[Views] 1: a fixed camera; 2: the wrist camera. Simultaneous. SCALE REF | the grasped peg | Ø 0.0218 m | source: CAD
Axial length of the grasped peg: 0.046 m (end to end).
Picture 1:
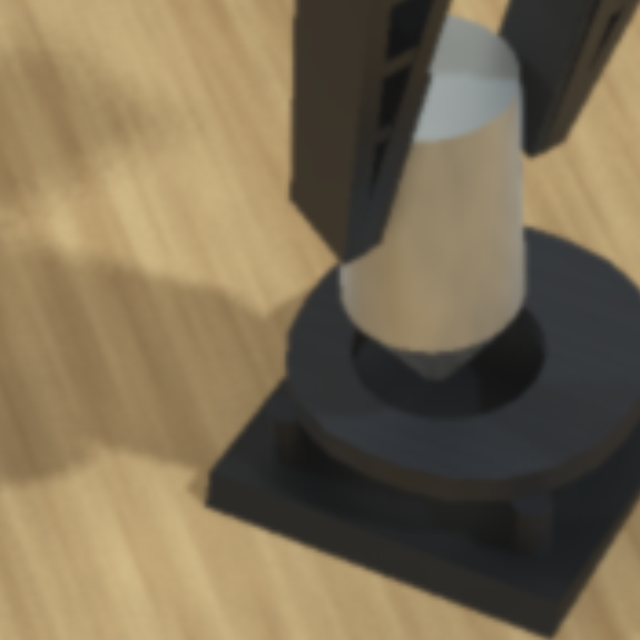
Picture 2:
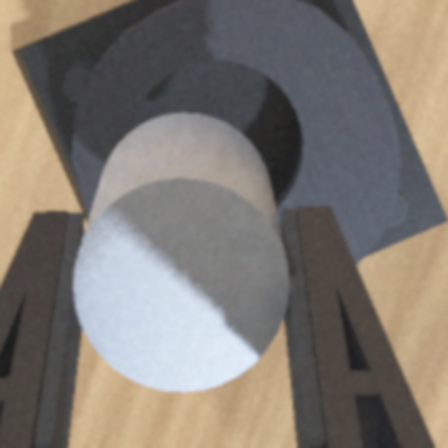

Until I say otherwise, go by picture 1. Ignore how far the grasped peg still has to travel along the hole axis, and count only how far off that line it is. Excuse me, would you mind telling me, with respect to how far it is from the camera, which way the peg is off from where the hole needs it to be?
Too near the camera
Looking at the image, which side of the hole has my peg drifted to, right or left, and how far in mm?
Left, 1.6 mm
